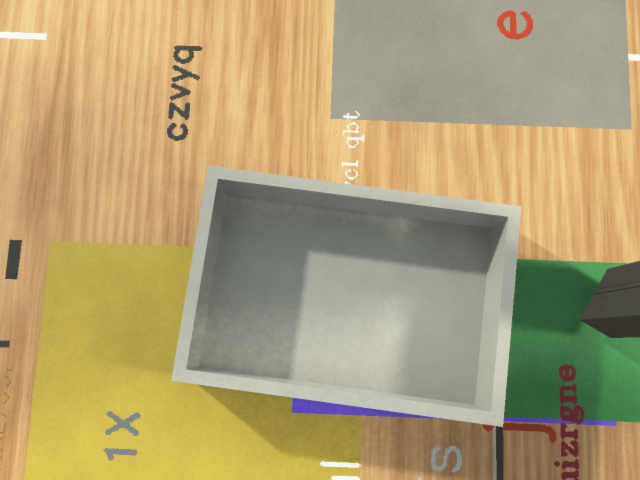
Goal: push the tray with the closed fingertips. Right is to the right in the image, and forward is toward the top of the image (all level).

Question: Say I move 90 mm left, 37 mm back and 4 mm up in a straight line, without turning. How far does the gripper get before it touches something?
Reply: About 33 mm
